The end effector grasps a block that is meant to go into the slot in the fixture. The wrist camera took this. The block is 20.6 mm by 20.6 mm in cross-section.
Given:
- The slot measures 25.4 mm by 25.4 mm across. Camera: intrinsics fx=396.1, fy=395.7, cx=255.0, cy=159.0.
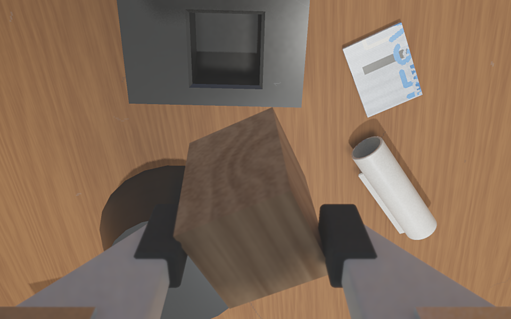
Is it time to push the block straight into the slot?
No. Tilt the block's rear end 3° left and 6° up in the image, pivoting on its leading end. Twist it 26° clockwise, as seen from its rear end. Move the block 9 mm left and 14 mm up in the image. Then slide it straight in.
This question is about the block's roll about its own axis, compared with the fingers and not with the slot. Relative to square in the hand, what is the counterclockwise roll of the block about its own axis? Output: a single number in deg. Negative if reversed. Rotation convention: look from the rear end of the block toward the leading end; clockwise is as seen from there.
24
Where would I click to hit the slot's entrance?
[225, 51]
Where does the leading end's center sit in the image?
[249, 160]
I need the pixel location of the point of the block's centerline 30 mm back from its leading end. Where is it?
[256, 253]
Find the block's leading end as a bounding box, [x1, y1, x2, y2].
[189, 106, 305, 206]
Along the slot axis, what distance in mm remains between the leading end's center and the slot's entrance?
Hard to tell when looking along the axis: about 57 to 73 mm. A side view would help.
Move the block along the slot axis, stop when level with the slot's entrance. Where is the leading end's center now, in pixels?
[251, 88]
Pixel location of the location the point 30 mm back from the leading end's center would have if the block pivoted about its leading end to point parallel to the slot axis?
[247, 238]
